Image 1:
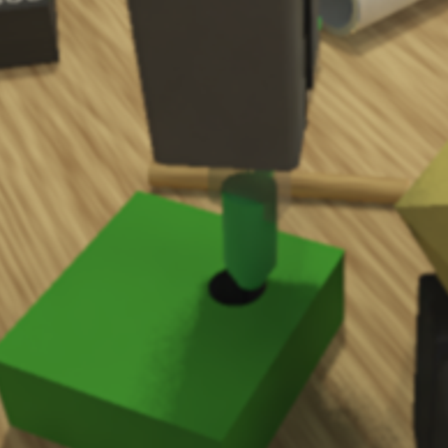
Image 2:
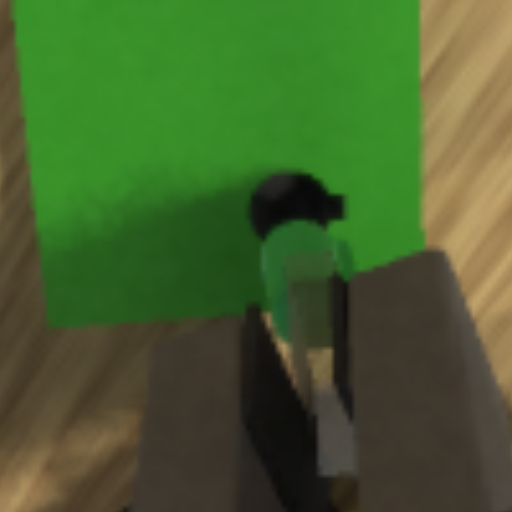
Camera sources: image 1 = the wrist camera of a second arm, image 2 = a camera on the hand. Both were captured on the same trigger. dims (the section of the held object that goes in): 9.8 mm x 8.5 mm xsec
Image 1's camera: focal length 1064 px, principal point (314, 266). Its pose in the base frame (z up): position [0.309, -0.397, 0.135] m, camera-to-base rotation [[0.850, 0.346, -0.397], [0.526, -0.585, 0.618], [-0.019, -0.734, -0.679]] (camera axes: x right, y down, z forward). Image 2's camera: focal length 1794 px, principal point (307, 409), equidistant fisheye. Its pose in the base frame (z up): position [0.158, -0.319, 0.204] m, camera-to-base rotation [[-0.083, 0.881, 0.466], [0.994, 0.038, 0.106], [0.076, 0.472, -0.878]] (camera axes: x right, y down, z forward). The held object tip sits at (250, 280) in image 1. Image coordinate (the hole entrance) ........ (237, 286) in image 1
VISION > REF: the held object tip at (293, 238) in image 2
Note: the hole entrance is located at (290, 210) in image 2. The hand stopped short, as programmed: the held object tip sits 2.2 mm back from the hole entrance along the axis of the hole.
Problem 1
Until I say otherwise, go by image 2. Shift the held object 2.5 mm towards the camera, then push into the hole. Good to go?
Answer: Not yet. Tilt the held object's back end 2.6° towards the camera, pivoting on its tip. Then make that move, and push it straight in.
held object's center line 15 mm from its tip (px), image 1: (250, 206)
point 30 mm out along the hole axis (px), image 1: (222, 133)
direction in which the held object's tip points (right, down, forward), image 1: [-0.03, 0.74, 0.67]
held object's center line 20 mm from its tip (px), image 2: (314, 321)
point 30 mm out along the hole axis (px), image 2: (311, 325)
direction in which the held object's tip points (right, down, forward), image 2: [-0.11, -0.51, 0.86]
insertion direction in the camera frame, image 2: [-0.08, -0.47, 0.88]
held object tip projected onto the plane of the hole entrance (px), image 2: (292, 231)
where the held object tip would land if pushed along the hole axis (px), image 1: (251, 290)
